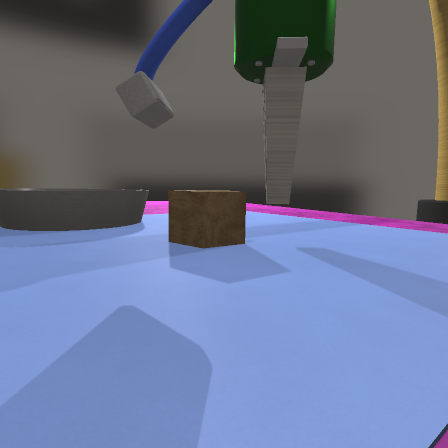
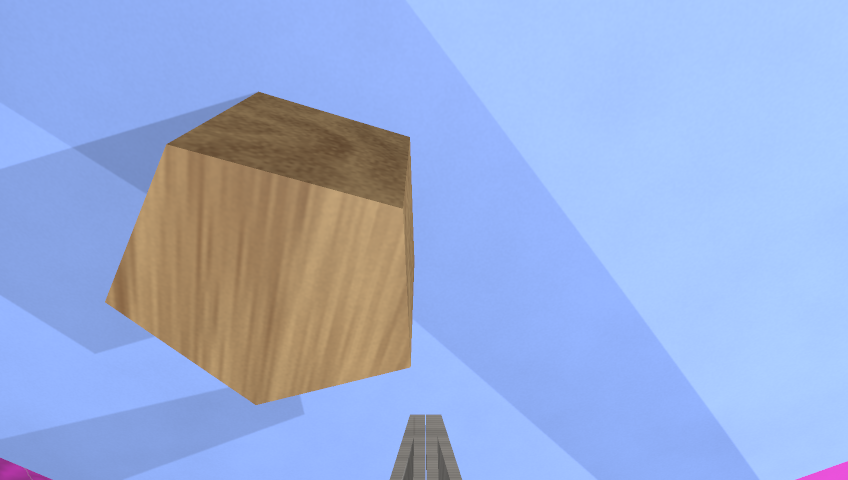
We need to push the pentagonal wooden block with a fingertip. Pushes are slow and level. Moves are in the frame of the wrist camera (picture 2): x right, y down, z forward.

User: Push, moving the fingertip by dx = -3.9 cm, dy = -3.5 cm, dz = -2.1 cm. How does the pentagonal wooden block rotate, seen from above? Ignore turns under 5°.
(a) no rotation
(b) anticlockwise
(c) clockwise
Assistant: c
